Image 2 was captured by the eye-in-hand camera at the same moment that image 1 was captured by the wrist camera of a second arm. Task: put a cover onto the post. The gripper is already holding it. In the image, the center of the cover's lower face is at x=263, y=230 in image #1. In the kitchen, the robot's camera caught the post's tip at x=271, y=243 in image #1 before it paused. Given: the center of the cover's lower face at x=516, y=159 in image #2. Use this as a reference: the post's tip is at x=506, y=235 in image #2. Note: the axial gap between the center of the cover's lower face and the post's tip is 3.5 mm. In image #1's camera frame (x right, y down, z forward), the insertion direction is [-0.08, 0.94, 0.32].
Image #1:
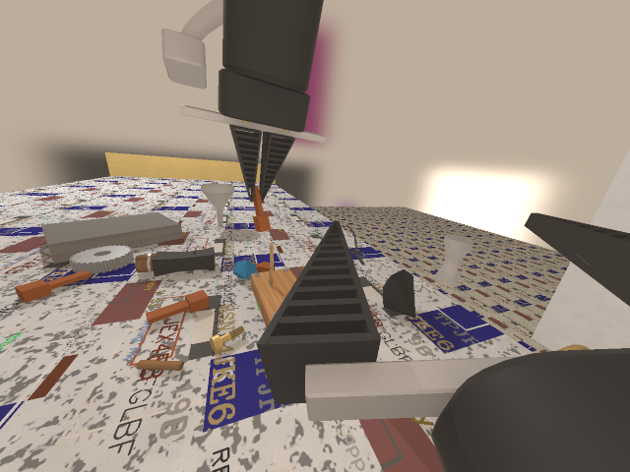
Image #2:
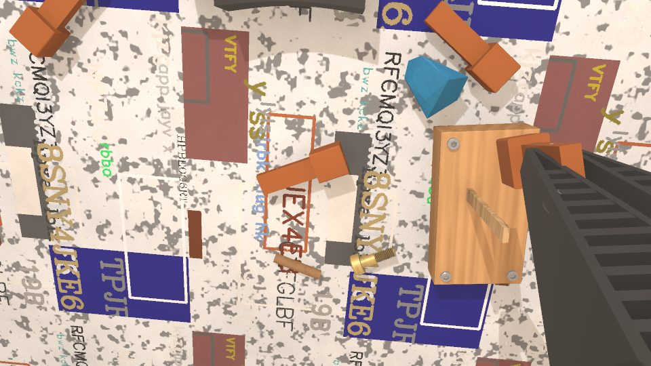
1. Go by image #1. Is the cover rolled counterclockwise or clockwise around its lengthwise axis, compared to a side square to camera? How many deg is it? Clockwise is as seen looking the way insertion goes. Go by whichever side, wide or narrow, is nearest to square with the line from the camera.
Unclear from this view: probably between 5° clockwise and 26° counterclockwise. A closer look or another angle would help.
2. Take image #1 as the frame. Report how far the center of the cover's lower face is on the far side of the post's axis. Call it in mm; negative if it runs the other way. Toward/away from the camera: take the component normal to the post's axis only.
29.4
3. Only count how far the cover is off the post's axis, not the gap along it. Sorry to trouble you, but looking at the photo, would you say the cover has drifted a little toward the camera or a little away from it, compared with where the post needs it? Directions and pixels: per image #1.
away
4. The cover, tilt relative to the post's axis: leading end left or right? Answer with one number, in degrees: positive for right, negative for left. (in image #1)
11
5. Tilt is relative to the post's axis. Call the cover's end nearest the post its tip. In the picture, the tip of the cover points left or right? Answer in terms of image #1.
right
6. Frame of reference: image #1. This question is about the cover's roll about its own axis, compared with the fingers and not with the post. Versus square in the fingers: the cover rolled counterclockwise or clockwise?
Counterclockwise
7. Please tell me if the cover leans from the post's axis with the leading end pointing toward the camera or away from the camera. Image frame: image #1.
Toward
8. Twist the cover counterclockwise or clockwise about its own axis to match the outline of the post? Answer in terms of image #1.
Clockwise
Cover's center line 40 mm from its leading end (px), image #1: x=255, y=192
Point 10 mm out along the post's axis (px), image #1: x=271, y=233
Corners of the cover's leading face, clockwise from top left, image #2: x=495, y=139, x=532, y=133, x=538, y=178, x=501, y=184
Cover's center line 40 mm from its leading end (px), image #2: x=562, y=166
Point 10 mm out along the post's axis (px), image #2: x=517, y=247
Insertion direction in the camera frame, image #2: [0.04, -0.31, 0.95]
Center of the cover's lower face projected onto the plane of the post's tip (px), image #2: x=512, y=156
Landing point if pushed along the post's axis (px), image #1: x=263, y=233
